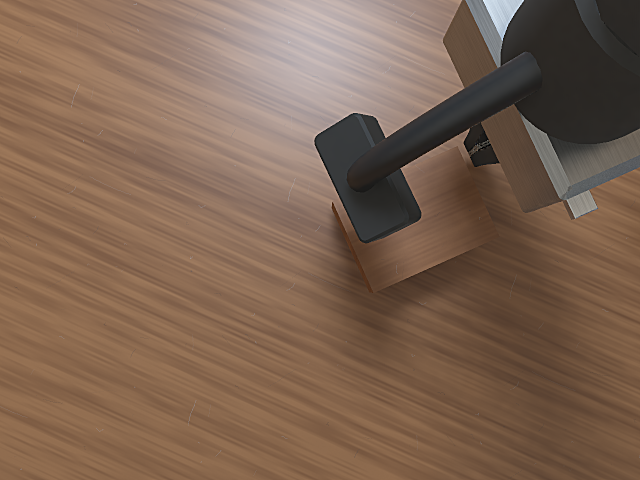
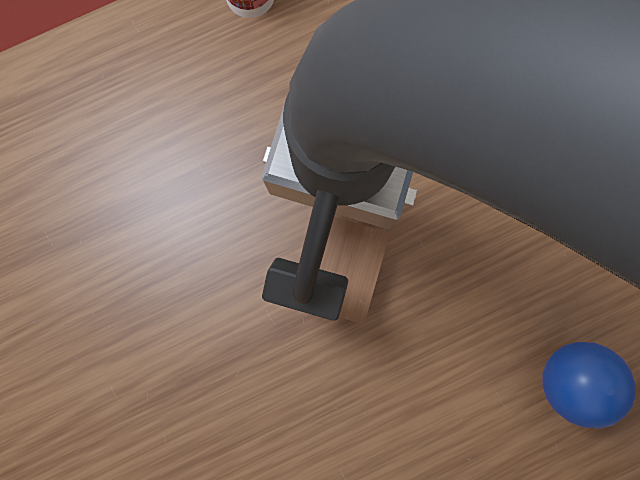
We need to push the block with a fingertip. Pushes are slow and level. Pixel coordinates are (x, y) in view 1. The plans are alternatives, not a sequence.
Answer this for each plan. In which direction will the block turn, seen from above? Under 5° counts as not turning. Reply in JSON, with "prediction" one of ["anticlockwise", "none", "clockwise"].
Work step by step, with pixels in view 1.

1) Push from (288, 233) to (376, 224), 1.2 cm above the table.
Center of mass: (411, 221)
Looking along the push, its line passes 0.1 cm left of the center of mass.
That leaves almost no lever to turn it.
Answer: {"prediction": "none"}

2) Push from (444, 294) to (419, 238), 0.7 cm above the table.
Center of mass: (411, 221)
Looking along the push, its line passes 0.2 cm right of the center of mass.
That leaves almost no lever to turn it.
Answer: {"prediction": "none"}

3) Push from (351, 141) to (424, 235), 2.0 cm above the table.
Center of mass: (411, 221)
Looking along the push, its line passes 0.1 cm left of the center of mass.
That leaves almost no lever to turn it.
Answer: {"prediction": "none"}

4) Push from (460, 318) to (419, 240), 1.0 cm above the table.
Center of mass: (411, 221)
The line of the push goes through the center of mass.
That leaves almost no lever to turn it.
Answer: {"prediction": "none"}

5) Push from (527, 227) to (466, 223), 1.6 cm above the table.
Center of mass: (411, 221)
Looking along the push, its line passes 0.1 cm right of the center of mass.
That leaves almost no lever to turn it.
Answer: {"prediction": "none"}
